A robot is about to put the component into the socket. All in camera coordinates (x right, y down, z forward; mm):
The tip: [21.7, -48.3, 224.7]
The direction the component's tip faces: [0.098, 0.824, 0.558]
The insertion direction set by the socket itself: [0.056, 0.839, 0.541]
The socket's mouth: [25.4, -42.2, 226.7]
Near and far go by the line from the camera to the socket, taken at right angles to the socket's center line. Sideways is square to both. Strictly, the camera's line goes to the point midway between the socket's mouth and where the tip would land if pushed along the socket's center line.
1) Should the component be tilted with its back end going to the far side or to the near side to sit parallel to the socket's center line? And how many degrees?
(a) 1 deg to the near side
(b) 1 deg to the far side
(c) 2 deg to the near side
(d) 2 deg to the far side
d
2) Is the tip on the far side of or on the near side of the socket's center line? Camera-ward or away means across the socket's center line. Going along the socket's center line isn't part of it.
Far side
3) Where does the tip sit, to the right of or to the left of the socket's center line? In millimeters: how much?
Left, 3.4 mm
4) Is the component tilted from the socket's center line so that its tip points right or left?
Right
